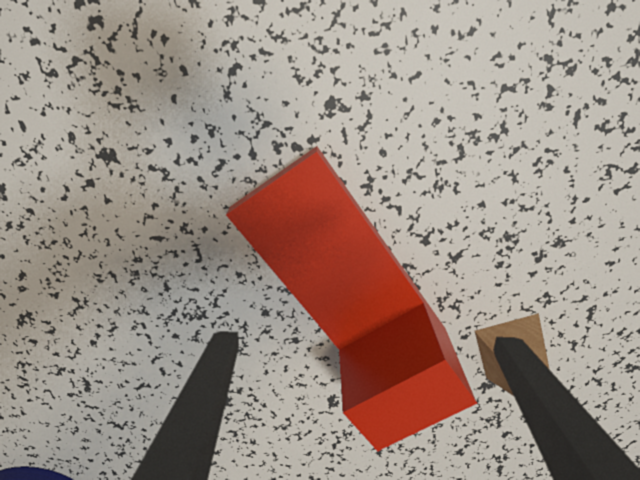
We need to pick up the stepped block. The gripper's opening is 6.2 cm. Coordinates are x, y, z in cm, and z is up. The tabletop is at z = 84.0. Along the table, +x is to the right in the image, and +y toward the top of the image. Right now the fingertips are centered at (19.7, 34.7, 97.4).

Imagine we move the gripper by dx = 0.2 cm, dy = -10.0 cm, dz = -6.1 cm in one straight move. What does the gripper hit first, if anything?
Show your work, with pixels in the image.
Path of the gripper's tip: (366, 340) to (350, 435)
Height above the table: 13.4 cm to 7.2 cm
Nothing is in the way.
Answer: Nothing
